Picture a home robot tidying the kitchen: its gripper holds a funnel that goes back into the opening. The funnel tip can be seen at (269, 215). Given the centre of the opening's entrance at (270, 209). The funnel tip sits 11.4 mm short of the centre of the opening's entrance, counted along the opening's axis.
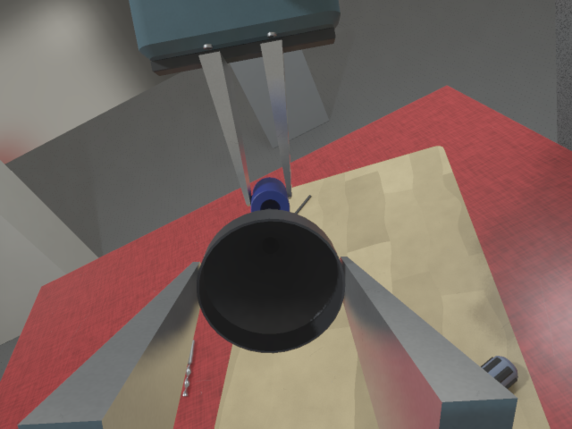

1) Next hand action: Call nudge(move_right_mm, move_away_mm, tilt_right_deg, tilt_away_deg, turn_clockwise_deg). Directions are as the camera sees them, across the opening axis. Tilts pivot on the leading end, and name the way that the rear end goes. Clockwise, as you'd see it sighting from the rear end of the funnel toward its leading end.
nudge(0.6, 0.1, 0, 0, 0)
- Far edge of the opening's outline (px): (270, 219)
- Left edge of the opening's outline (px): (260, 209)
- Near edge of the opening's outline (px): (270, 199)
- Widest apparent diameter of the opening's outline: 20 px
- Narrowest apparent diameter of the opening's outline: 20 px
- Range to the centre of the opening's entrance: 21.5 cm
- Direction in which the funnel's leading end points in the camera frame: [-0.06, -0.29, 0.96]
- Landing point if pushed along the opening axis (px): (269, 209)
